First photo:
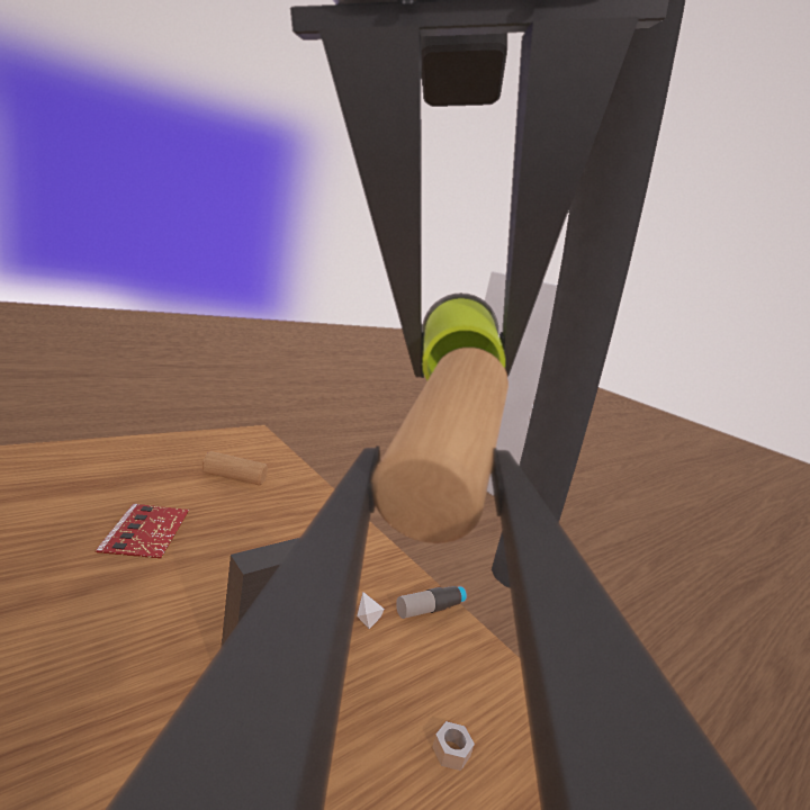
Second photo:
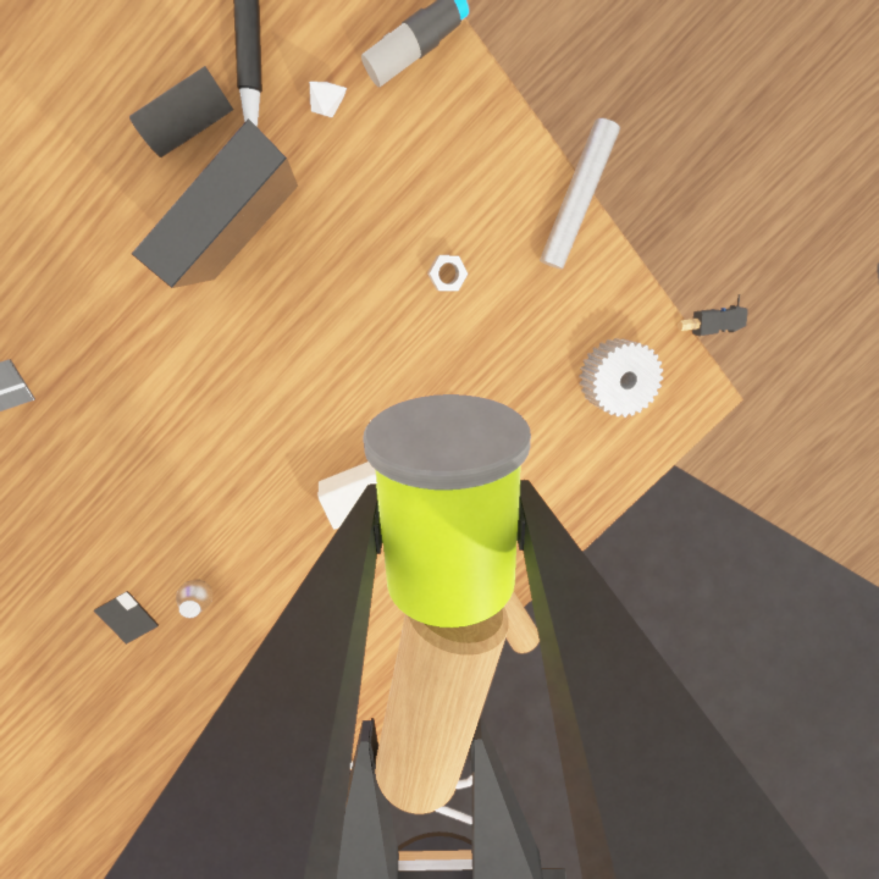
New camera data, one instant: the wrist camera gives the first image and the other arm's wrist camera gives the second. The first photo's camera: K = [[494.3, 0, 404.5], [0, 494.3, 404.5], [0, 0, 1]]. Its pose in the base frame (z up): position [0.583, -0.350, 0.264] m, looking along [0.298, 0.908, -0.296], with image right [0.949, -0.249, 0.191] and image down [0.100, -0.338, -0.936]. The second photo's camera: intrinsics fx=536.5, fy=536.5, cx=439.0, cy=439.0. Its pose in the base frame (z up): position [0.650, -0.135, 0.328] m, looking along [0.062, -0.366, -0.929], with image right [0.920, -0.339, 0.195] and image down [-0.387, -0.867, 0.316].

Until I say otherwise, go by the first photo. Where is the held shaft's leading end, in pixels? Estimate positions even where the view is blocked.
(470, 381)
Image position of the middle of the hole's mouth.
(463, 364)
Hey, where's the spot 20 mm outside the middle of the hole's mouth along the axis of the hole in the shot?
(466, 390)
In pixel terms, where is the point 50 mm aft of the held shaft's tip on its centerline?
(437, 467)
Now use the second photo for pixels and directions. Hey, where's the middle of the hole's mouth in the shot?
(450, 576)
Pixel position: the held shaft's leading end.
(459, 606)
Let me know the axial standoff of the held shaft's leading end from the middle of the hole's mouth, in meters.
0.010 m
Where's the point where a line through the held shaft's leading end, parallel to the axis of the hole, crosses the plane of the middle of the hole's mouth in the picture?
(458, 571)
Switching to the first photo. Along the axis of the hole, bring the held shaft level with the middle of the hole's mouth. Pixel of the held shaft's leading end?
(468, 368)
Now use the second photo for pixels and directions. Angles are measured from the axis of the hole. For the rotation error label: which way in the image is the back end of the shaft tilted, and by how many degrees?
Left, 12°
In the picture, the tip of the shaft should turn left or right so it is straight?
left
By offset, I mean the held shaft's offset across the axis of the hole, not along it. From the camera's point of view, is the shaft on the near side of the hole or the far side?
The far side.
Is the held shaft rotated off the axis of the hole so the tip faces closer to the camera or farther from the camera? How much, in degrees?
Farther, 1°
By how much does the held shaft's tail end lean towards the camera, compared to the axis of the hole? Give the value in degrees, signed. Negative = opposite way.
1
